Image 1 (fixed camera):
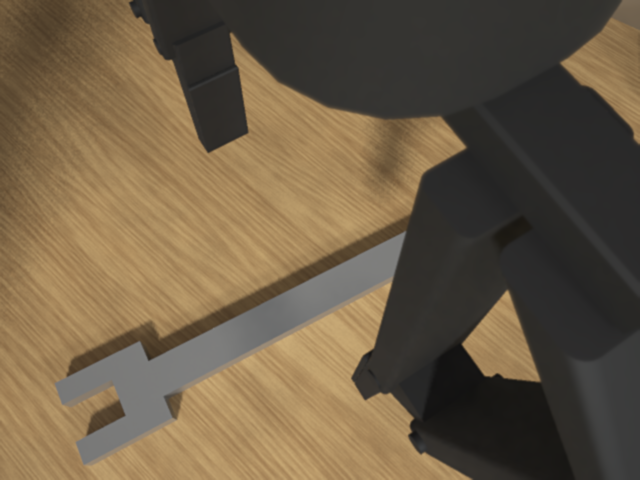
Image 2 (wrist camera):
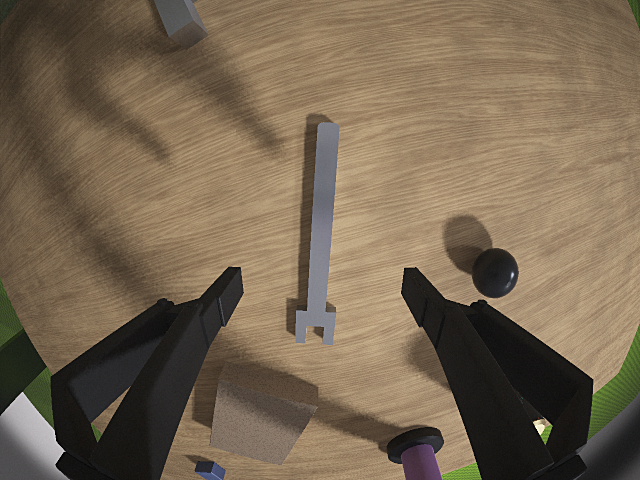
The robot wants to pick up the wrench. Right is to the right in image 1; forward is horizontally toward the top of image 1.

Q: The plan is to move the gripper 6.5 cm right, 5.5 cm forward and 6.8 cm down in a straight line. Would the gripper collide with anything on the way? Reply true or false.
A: false
